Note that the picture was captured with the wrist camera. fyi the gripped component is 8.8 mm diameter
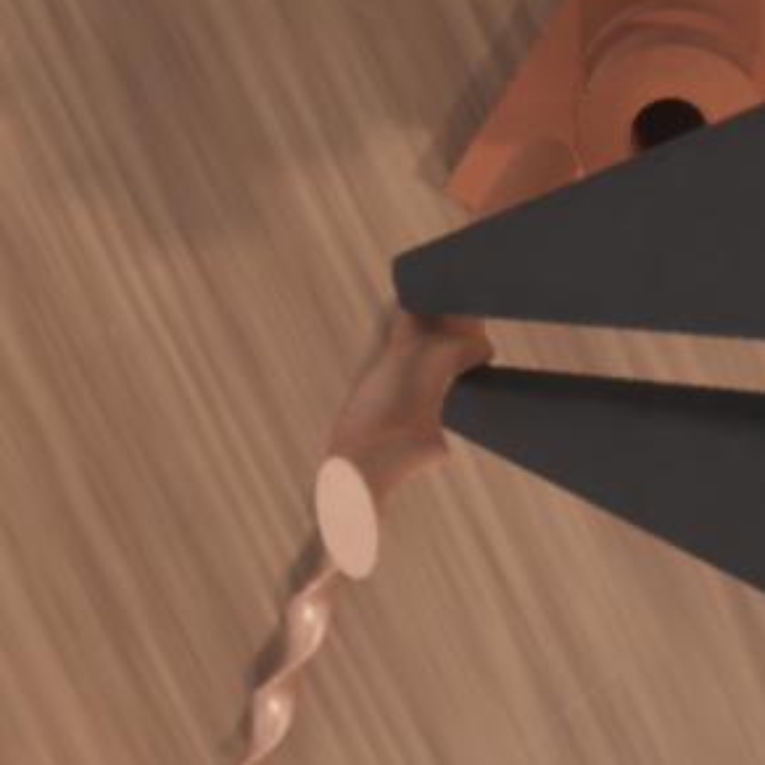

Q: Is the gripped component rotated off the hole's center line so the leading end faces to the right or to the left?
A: Right
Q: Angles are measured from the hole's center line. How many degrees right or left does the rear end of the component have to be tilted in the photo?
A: 2.7° right.
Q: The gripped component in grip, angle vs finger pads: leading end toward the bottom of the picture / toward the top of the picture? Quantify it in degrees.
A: Up, 1.3 degrees
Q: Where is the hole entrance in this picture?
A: (668,135)
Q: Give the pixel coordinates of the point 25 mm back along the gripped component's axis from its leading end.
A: (516,216)
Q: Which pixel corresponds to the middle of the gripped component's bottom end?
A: (544,168)
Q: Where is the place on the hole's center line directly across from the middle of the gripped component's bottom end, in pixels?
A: (668,136)
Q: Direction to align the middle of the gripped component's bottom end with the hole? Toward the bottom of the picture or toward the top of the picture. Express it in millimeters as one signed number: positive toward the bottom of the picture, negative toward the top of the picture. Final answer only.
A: -5.1
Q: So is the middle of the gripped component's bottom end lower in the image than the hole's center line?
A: Yes
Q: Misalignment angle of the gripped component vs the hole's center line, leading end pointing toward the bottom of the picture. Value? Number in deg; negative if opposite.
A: -2.2
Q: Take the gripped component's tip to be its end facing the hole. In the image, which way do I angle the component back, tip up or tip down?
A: Tip down
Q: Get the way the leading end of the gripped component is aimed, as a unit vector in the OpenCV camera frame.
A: [0.36, -0.27, 0.89]
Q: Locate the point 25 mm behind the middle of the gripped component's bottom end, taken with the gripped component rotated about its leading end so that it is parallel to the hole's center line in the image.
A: (527,209)
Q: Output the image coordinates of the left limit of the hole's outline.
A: (629,133)
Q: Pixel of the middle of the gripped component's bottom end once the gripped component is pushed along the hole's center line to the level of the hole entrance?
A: (544,167)
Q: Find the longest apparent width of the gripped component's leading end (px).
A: 55 px
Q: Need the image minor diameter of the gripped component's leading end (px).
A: 52 px
